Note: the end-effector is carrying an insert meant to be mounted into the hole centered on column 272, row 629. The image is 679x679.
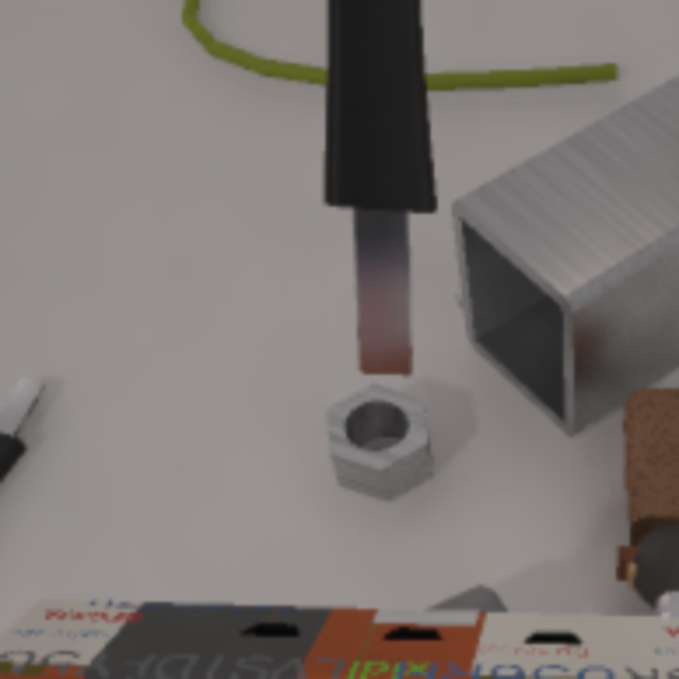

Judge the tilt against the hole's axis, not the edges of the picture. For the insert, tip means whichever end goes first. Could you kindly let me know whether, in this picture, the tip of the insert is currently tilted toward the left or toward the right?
The tip is tilted toward the left.

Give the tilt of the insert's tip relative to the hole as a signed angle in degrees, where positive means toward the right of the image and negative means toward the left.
-2°

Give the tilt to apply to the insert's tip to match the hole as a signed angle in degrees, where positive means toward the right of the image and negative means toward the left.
+2°

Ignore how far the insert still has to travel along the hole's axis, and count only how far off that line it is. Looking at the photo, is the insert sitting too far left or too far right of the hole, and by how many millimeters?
Too far right, 11.5 mm

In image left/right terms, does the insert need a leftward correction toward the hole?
Yes

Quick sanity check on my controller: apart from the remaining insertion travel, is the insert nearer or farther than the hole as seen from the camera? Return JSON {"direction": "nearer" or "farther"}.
{"direction": "farther"}

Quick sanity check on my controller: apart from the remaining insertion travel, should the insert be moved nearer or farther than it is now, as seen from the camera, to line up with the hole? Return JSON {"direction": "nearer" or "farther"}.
{"direction": "nearer"}

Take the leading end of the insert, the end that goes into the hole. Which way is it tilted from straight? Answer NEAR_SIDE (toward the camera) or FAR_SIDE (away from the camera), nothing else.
FAR_SIDE

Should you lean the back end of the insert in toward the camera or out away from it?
away

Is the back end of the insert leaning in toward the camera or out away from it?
toward
